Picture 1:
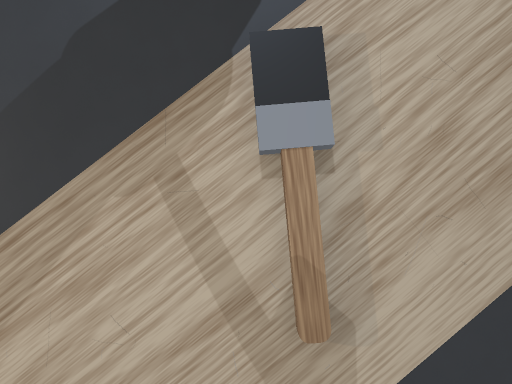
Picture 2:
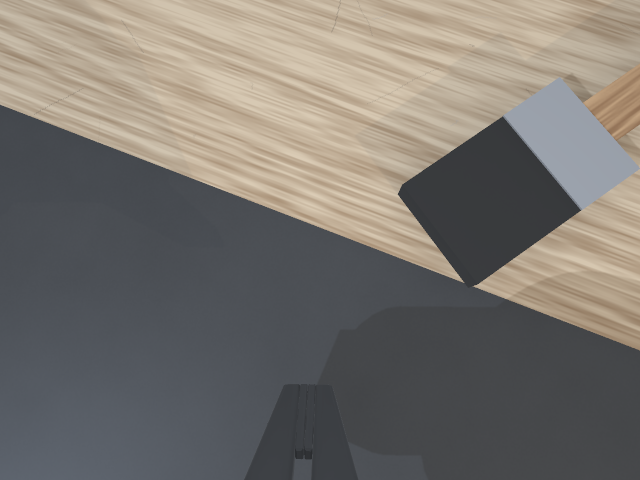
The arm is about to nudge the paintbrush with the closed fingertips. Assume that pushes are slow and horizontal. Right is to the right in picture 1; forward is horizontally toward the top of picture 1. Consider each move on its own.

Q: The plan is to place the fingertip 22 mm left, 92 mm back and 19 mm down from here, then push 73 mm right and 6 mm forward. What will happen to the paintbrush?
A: It slides, and turns clockwise by about 30° (seen from above).

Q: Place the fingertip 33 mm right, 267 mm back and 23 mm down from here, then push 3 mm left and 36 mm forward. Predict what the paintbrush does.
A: It slides along with almost no turn.

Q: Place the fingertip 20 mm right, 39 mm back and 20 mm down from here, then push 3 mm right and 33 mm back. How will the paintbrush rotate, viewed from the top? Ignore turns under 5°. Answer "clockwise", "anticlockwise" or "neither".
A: neither

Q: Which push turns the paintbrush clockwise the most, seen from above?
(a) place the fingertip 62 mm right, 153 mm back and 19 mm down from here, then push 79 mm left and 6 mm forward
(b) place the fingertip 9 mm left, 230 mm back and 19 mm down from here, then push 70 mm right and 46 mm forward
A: (a)

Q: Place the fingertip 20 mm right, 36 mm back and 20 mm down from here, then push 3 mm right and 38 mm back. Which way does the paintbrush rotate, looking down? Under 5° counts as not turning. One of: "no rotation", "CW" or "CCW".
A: no rotation

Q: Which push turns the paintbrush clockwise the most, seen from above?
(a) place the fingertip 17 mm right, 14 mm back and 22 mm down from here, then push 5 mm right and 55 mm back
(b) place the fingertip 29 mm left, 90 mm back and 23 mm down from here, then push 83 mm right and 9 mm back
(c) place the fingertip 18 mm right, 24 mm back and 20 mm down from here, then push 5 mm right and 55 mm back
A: (b)

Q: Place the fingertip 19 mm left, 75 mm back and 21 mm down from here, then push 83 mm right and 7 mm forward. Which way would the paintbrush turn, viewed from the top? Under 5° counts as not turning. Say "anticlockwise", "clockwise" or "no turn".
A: clockwise

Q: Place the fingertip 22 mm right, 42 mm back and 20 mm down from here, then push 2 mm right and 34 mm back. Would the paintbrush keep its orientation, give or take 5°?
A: Yes
